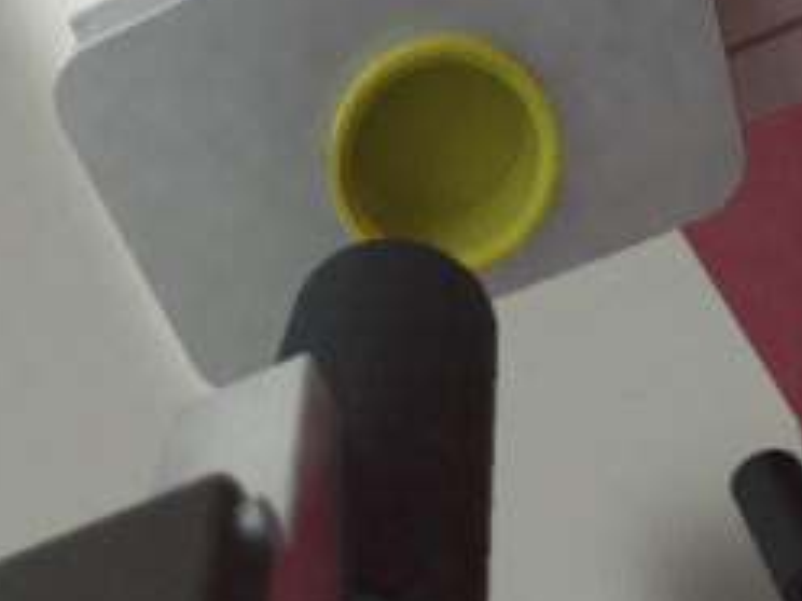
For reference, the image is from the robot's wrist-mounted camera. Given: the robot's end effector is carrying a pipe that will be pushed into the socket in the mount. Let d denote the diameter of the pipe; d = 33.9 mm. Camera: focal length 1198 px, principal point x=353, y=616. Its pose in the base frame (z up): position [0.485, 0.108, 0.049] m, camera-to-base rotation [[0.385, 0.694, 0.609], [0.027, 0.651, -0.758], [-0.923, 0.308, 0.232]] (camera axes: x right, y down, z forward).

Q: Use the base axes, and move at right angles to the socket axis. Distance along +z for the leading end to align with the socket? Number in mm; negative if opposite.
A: -15
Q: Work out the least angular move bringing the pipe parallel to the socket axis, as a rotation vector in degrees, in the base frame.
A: [-7, 0, 0]
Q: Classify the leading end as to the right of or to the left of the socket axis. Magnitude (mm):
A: Left, 13 mm
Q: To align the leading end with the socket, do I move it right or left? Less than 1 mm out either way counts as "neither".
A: Right
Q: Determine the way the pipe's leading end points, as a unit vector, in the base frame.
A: [0.05, -0.99, -0.12]
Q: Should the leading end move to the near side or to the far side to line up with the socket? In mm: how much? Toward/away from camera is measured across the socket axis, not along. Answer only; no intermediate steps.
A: Near side, 14 mm
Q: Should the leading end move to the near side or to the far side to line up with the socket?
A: Near side
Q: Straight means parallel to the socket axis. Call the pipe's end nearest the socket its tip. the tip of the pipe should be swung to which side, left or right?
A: left
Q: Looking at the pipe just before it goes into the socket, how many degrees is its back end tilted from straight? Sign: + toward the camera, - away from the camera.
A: -2°
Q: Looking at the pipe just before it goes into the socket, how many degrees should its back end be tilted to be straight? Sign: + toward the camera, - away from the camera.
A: +2°
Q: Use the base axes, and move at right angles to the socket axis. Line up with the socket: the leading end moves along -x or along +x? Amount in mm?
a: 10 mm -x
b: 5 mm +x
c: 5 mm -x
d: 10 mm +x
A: a
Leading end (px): x=393, y=338
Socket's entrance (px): x=445, y=167
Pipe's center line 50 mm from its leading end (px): x=361, y=519
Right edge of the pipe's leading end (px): x=498, y=328
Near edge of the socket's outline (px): x=433, y=66
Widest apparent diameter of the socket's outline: 198 px
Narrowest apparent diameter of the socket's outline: 187 px
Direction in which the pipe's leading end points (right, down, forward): [0.11, -0.65, 0.75]
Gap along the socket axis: 37 mm
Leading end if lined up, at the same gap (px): x=462, y=244
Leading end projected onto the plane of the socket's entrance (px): x=386, y=252
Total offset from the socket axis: 19 mm
